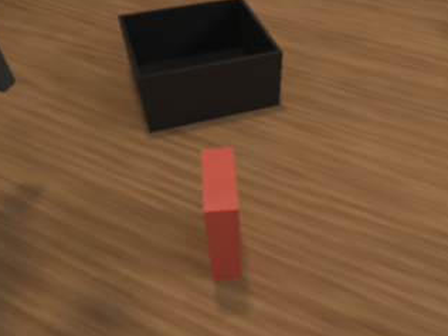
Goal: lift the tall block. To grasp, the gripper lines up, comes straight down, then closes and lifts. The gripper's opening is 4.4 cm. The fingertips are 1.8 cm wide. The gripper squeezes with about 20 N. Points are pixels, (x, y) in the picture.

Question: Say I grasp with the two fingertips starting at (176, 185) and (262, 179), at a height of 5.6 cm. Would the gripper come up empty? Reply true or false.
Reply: false
